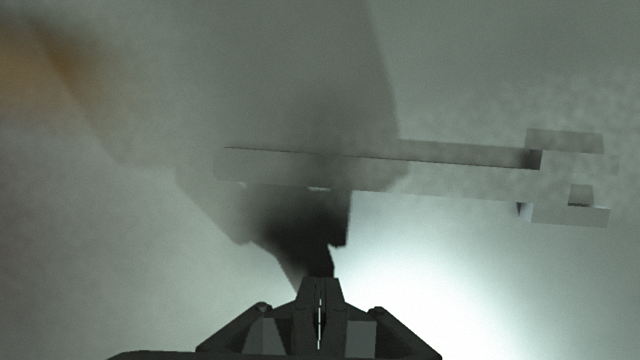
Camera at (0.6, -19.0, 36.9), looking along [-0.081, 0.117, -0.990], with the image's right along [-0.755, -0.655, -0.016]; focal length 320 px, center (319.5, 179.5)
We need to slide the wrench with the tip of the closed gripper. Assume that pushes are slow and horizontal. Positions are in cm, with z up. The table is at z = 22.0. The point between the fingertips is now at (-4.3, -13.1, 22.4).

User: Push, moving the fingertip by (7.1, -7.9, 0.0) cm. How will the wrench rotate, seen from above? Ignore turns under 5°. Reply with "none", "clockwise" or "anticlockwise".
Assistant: clockwise

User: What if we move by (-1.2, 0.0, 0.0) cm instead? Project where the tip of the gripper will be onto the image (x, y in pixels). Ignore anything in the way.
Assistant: (339, 310)
